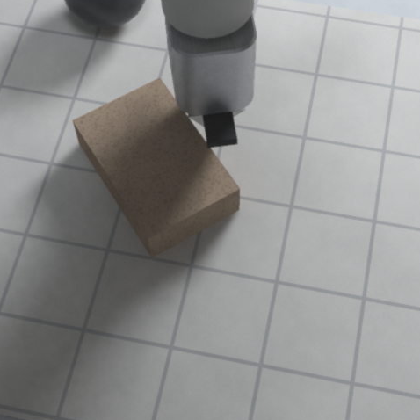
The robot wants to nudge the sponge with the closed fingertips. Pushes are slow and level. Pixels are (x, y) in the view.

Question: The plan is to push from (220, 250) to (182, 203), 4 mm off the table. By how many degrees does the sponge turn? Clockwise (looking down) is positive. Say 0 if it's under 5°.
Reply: 0
